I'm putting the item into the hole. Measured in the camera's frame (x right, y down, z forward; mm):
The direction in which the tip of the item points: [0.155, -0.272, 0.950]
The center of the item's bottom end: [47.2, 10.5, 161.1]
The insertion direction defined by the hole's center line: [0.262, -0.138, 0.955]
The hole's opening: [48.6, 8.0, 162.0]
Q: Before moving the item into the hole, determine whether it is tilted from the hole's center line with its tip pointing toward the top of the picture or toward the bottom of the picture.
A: Up

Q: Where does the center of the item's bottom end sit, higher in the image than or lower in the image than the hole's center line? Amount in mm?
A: Lower, 2.4 mm

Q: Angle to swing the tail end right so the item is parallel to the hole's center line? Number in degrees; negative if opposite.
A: -6.1

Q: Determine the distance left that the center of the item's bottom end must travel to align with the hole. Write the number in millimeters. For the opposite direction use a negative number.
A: -1.0
